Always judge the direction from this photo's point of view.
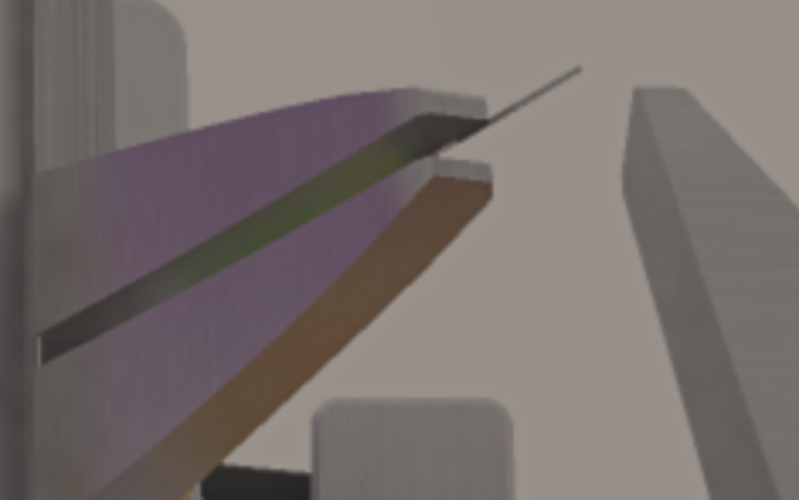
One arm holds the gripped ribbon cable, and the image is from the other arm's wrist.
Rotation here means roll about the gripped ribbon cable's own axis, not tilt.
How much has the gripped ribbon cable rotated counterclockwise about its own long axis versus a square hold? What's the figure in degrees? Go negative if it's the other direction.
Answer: 32
